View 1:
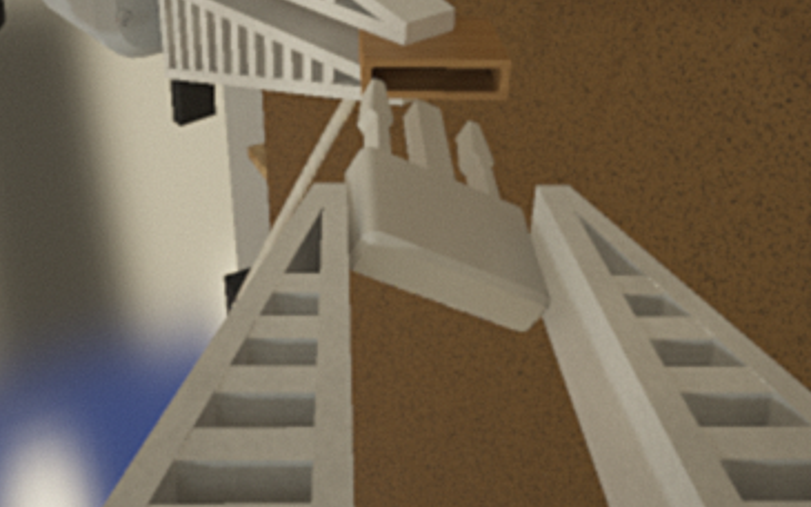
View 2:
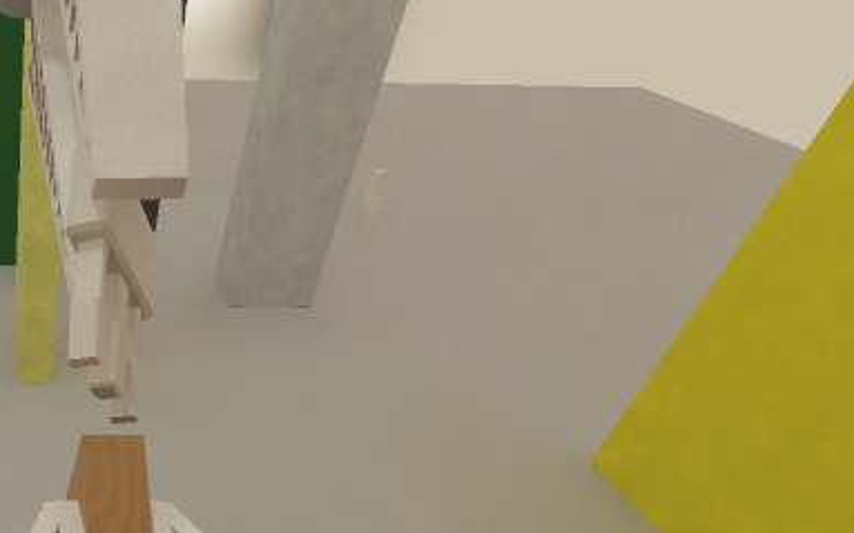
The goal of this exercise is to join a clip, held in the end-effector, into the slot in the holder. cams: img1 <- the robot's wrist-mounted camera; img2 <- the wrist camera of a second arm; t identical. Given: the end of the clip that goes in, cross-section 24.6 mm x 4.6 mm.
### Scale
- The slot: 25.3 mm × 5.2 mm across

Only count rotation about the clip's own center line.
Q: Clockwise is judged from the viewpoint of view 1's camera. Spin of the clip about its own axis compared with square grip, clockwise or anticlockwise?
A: clockwise
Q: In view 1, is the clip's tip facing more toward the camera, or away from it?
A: away
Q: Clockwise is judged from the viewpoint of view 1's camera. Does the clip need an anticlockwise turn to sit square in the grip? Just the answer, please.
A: yes
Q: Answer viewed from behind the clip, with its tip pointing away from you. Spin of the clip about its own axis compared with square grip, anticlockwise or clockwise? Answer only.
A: clockwise
